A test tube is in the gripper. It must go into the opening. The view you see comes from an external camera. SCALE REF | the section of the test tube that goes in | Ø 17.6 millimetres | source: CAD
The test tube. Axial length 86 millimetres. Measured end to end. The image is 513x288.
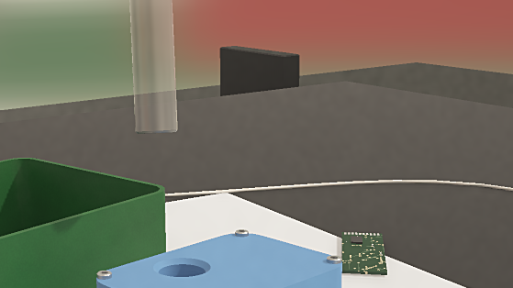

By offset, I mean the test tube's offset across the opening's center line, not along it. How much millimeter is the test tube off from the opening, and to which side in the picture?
9 mm to the left
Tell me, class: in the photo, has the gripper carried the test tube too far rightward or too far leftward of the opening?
It has carried it too far leftward.
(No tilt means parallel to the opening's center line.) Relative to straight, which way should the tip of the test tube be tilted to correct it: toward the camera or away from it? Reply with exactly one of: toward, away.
away
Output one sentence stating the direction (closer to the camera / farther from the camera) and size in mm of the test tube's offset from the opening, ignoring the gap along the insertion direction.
The test tube is 37 mm farther from the camera.
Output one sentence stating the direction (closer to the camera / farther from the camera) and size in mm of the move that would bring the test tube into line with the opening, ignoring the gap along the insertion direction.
Move it 37 mm closer to the camera.
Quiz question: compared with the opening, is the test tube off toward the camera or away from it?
Away from it
